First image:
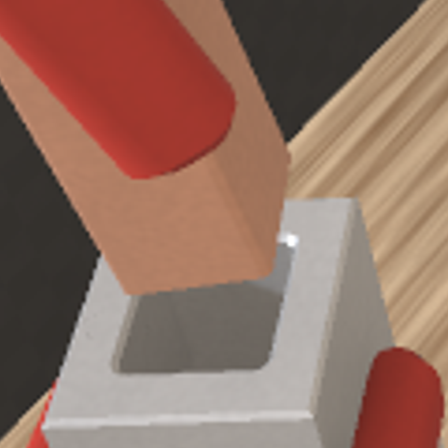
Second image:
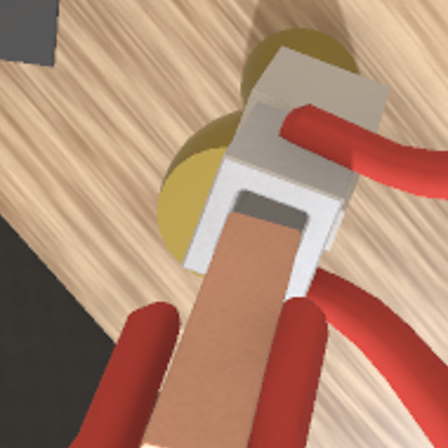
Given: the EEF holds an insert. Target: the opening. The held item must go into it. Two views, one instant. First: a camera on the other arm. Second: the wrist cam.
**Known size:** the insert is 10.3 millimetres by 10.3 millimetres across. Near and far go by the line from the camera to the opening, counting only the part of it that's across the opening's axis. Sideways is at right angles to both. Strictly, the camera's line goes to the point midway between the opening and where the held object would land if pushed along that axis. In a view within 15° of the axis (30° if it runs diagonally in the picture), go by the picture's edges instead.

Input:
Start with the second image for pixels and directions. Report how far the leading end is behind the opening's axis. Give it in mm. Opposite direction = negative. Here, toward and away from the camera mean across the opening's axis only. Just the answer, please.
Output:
-2.3

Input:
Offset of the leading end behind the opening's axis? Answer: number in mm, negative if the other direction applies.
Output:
-2.3

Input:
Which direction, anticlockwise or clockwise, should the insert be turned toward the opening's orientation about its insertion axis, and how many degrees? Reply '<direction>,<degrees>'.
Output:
clockwise,3

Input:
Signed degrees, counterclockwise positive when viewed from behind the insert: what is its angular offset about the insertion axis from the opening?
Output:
+3

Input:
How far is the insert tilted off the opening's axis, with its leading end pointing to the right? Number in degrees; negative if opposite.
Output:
-4

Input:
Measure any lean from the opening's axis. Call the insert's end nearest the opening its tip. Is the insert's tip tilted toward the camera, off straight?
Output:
Yes.

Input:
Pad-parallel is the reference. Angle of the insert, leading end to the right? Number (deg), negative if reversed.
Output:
-4

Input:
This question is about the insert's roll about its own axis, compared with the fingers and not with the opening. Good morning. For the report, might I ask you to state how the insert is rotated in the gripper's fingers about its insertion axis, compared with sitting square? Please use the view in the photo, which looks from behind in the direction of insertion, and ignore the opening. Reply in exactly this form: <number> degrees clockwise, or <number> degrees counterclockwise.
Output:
23 degrees clockwise
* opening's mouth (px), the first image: [207, 302]
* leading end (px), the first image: [210, 222]
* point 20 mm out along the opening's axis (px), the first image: [141, 105]
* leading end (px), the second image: [255, 252]
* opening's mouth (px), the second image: [261, 234]
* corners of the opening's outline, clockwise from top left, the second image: [239, 188], [309, 214], [283, 278], [214, 253]
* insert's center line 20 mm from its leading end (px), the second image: [224, 350]
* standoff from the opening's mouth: 9.0 mm
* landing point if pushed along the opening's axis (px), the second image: [269, 221]
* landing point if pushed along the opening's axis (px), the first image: [237, 306]
